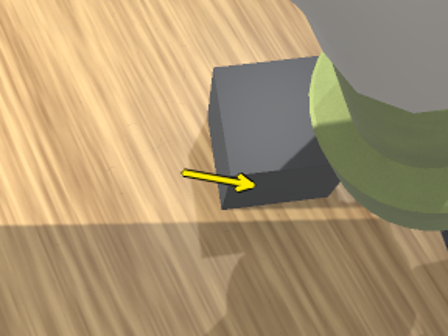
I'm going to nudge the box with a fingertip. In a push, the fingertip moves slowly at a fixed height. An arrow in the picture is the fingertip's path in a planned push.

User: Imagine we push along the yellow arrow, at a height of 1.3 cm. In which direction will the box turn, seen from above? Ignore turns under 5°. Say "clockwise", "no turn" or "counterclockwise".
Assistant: counterclockwise
